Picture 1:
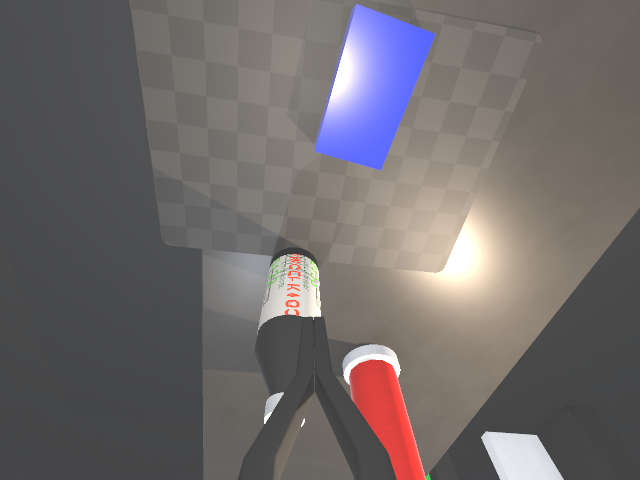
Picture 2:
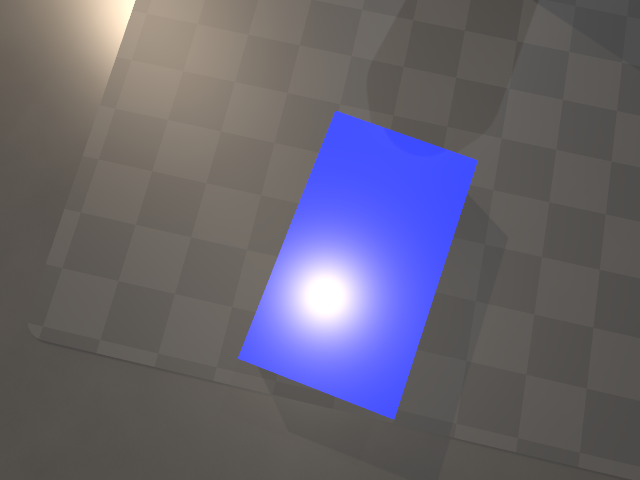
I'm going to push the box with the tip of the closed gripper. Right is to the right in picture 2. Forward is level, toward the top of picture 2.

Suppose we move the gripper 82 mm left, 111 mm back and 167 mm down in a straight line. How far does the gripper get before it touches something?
All the way
